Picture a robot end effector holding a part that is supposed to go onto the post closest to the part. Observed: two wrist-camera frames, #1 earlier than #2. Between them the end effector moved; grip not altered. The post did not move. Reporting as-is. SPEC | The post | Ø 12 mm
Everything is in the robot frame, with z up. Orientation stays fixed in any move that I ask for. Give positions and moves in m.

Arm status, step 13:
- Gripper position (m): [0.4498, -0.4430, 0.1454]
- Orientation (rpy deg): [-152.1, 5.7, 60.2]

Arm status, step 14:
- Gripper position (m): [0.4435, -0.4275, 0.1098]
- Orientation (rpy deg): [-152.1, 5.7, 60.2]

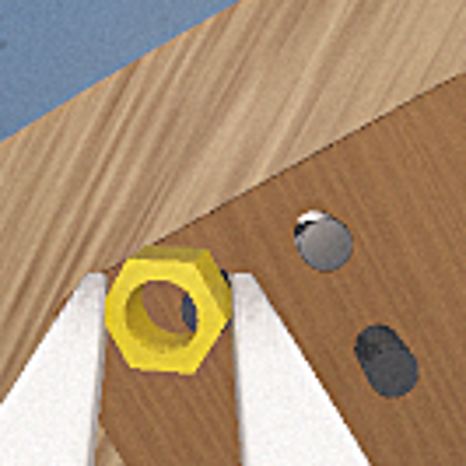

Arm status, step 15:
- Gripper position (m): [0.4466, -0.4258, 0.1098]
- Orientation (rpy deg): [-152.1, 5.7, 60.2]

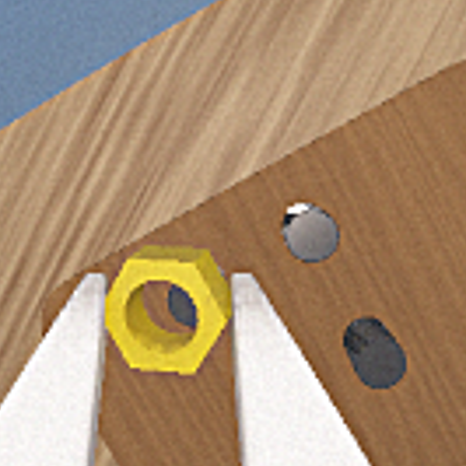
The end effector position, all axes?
[0.4466, -0.4258, 0.1098]
